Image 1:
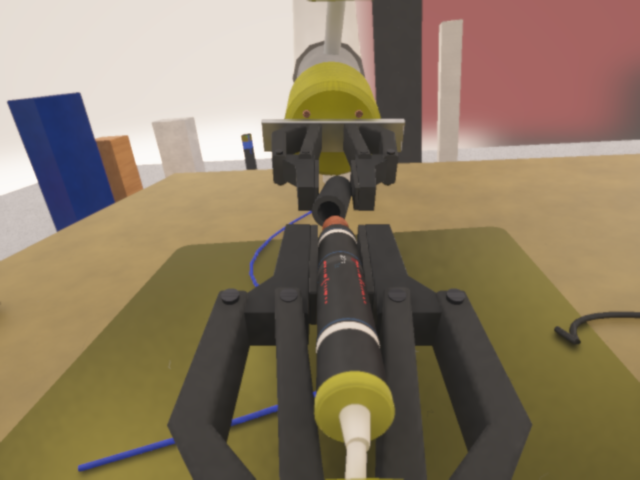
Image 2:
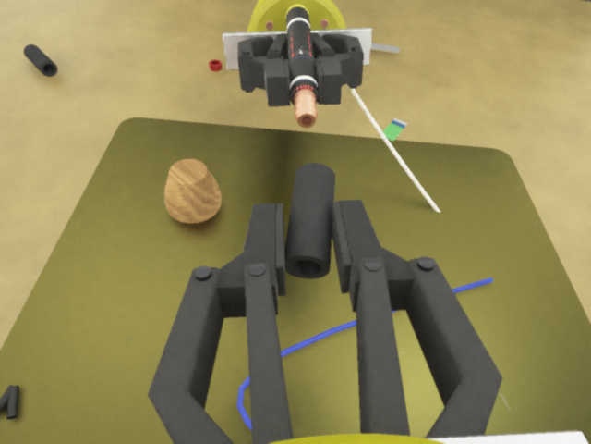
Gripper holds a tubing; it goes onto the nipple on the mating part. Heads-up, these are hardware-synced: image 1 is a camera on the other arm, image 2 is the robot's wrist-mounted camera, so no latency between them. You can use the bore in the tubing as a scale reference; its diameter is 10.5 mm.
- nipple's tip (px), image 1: (335, 225)
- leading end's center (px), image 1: (328, 212)
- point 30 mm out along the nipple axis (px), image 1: (333, 203)
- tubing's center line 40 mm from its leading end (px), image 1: (337, 190)
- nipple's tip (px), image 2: (306, 120)
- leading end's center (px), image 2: (315, 176)
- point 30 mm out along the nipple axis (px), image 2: (310, 170)
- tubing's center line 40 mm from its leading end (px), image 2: (306, 264)
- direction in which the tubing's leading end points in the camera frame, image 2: [0.10, -0.81, 0.58]
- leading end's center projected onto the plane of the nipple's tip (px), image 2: (310, 127)
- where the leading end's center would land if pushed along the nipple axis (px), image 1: (330, 235)
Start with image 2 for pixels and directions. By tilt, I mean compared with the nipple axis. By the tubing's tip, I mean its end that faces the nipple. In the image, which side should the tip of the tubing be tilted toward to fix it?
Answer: Left
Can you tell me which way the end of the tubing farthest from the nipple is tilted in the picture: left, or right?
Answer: Left
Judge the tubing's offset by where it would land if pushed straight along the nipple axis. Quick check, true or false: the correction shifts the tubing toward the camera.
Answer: True
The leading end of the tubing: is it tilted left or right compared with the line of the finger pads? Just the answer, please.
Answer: right
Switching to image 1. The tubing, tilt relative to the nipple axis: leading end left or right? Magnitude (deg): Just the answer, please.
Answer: left, 8.2°
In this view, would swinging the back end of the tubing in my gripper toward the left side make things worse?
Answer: No
